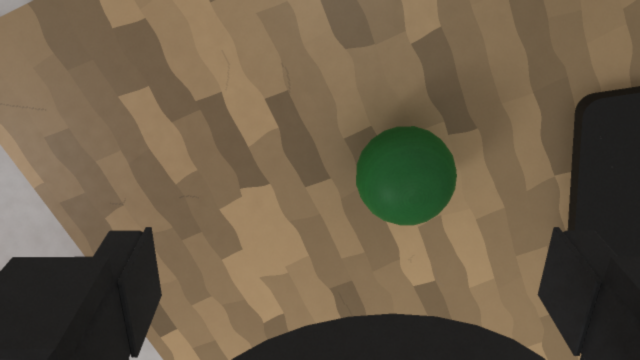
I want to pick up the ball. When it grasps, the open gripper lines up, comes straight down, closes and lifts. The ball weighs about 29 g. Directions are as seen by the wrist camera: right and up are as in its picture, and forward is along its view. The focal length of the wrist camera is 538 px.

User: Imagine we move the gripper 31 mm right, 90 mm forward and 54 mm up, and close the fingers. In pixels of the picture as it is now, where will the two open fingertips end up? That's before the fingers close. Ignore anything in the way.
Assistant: (302, 92) and (528, 93)

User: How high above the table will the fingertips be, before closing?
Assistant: 31 mm

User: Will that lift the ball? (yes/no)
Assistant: no
